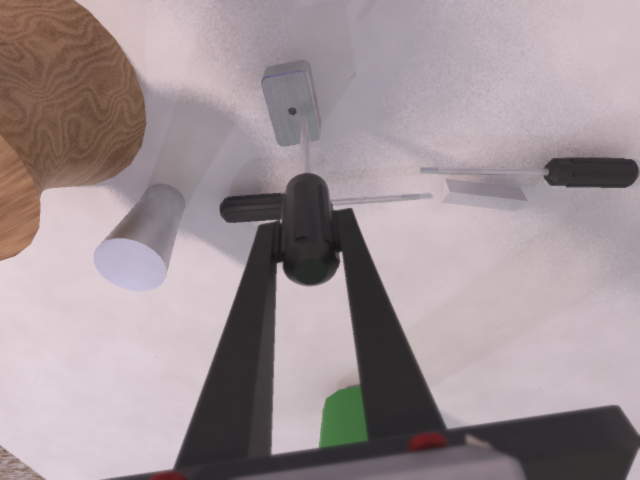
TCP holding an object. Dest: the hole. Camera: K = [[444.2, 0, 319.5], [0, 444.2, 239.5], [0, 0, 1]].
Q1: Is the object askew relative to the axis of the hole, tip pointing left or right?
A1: left

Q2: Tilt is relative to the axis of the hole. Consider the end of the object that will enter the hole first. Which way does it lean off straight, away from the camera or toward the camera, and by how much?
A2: Away from the camera, 4.9°

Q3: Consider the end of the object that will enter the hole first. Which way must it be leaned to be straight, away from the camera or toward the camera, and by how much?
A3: Toward the camera, 4.9°

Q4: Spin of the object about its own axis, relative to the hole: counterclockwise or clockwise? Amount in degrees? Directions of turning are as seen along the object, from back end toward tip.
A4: Can't tell exactly from this view: somewhere between 13.0° clockwise and 19.0° counterclockwise. I'd look again from closer, or from another side.

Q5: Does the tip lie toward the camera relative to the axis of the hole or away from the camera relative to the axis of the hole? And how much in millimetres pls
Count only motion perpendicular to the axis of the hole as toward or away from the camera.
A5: 0 mm

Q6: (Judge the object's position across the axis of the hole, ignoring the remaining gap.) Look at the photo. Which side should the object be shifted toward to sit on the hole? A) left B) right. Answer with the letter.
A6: A

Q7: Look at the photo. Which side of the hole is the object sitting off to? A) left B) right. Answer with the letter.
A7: B

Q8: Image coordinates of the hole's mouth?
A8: [292, 111]

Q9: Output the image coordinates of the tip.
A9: [303, 119]

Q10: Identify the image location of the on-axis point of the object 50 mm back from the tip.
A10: [305, 165]

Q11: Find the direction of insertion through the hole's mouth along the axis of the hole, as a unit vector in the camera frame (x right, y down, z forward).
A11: [0.03, -0.63, 0.78]

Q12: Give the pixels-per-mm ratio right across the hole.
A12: 2.1

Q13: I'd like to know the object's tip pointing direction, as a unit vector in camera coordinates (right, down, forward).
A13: [-0.04, -0.57, 0.82]

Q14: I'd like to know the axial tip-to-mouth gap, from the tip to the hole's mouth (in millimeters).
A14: 7 mm

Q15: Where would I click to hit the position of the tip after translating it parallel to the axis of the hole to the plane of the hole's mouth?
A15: [304, 113]

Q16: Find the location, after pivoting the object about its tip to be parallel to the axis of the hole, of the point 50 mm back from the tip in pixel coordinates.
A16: [296, 174]
